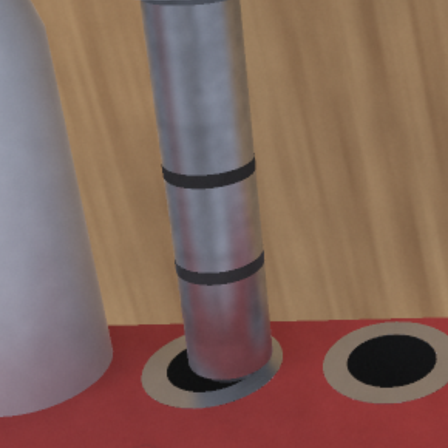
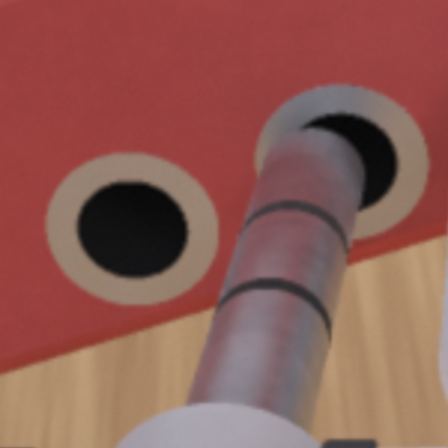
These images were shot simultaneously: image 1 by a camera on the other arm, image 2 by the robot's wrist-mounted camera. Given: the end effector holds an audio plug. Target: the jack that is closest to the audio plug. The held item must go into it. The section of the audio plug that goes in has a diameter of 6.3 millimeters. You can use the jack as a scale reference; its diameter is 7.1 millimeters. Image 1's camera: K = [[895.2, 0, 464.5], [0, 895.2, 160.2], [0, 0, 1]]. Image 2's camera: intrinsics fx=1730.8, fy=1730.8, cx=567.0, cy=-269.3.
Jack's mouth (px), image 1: [213, 364]
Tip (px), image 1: [232, 365]
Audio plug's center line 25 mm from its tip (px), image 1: [196, 54]
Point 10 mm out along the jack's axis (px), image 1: [195, 252]
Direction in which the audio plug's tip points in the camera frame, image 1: [0.00, 0.93, 0.38]
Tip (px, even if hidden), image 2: [315, 166]
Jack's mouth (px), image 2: [342, 163]
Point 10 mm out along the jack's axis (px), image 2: [323, 252]
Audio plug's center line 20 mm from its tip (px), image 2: [260, 371]
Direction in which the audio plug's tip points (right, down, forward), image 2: [0.00, -0.28, 0.96]
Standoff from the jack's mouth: 0 mm
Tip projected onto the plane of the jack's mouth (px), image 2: [315, 165]
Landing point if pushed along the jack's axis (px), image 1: [232, 367]
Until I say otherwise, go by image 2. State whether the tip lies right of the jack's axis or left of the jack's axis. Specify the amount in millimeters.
Left, 2 mm
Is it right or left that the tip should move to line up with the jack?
Right
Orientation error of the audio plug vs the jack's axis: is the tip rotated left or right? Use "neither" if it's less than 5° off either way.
neither
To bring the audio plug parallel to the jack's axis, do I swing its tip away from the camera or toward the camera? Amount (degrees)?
Away, 1°
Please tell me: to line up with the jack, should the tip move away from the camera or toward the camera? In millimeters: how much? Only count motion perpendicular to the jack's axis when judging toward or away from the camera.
0 mm
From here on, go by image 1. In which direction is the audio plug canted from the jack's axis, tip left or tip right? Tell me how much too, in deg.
Left, 2°
